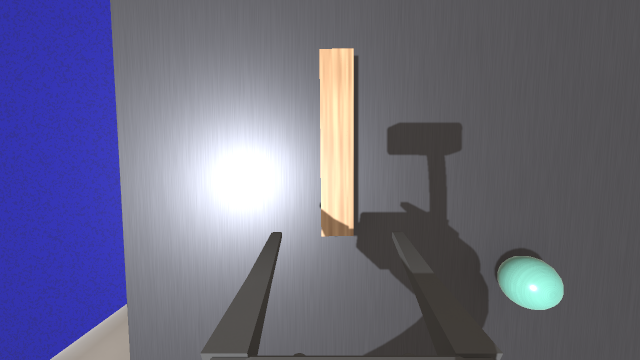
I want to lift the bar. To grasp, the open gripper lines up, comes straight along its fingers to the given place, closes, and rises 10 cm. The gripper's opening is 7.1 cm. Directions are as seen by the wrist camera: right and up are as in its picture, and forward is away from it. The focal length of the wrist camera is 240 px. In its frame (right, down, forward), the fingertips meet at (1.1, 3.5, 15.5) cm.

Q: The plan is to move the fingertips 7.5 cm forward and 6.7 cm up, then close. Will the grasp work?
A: Yes.
